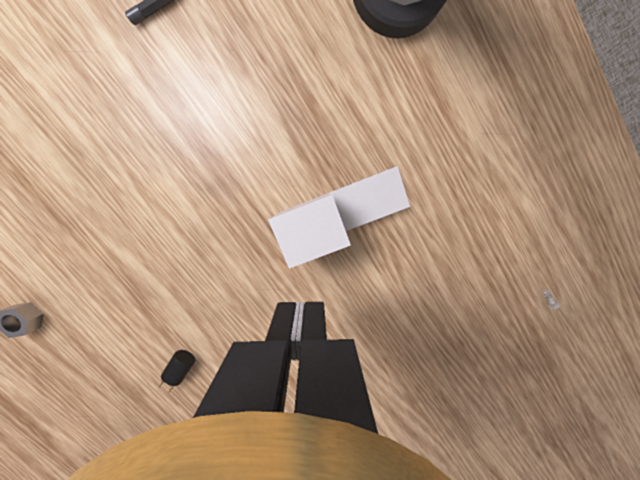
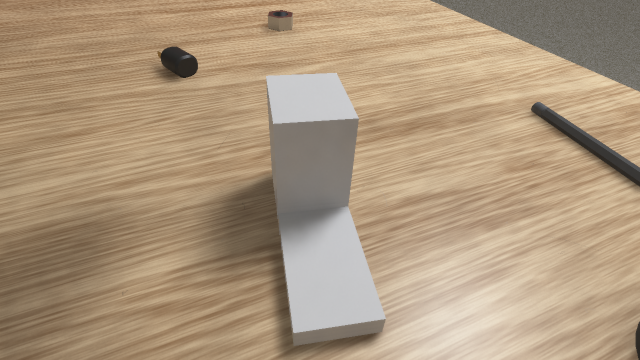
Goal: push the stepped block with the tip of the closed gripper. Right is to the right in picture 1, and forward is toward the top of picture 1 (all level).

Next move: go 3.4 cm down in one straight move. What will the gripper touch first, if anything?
Nothing
